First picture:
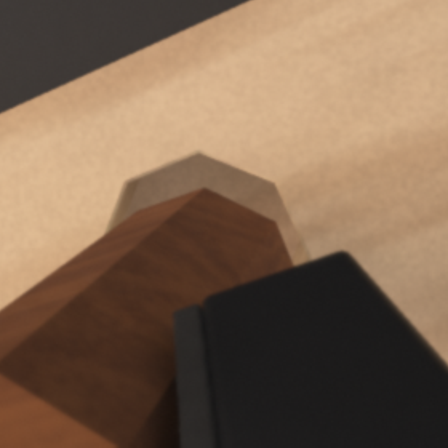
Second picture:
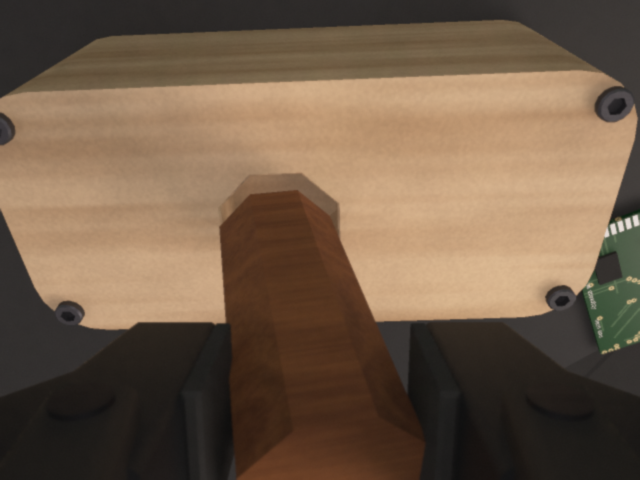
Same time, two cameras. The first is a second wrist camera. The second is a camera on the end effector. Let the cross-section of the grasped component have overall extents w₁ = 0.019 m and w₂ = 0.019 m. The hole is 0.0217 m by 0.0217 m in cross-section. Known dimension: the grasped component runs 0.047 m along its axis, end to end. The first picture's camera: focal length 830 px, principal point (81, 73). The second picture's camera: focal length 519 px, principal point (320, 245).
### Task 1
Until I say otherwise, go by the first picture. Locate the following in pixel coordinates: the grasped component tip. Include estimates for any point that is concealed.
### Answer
(204, 284)

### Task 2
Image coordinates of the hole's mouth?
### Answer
(201, 256)

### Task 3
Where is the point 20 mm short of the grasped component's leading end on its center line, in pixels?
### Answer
(147, 358)

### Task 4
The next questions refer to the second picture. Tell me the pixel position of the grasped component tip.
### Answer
(276, 240)

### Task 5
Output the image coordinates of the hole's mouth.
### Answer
(280, 227)

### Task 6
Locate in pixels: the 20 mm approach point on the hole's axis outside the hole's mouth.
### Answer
(272, 294)

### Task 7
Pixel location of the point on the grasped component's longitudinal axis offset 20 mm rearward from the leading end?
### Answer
(293, 313)

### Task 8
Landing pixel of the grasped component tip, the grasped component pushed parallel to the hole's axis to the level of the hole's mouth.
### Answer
(279, 220)

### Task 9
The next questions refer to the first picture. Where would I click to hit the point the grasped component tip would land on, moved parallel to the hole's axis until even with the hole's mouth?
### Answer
(208, 269)

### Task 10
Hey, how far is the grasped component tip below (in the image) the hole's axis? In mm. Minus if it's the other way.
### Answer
1.4

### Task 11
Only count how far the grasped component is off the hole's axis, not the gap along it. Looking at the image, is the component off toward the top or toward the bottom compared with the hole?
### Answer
It's off toward the bottom of the image.

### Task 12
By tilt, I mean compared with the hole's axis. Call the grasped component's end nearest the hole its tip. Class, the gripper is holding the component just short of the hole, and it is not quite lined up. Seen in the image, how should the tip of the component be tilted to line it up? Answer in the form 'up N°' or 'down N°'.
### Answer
down 5°

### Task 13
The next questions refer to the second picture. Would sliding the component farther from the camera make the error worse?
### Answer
No

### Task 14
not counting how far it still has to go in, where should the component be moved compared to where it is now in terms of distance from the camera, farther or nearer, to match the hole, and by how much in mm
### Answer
farther, 1.6 mm
